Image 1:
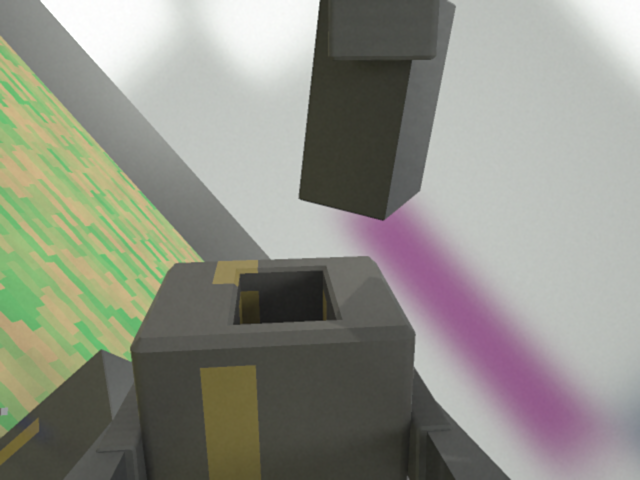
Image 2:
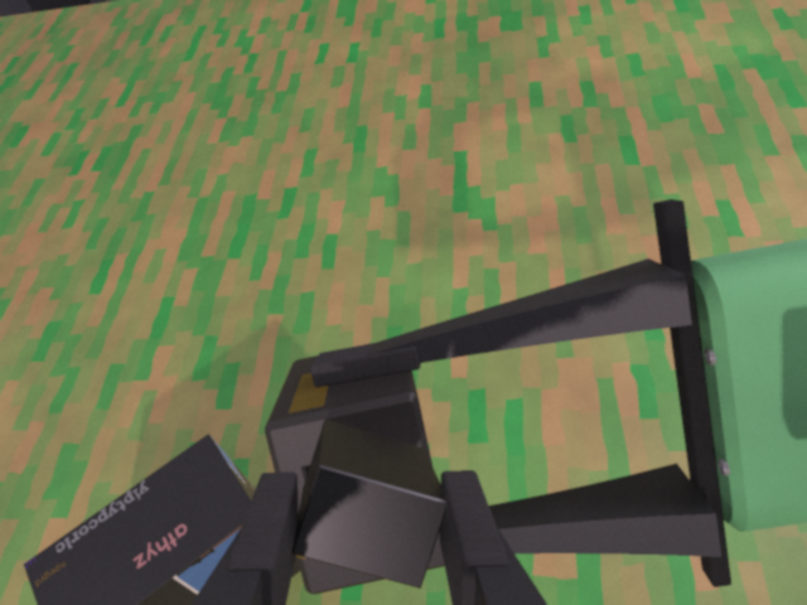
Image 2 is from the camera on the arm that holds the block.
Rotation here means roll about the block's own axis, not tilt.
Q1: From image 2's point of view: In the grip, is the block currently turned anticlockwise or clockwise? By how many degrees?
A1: 17 degrees clockwise

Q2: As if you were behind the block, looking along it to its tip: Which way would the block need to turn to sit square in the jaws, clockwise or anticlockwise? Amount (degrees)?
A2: 17 degrees anticlockwise

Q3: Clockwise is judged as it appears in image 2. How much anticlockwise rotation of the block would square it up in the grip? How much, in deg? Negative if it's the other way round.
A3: 17
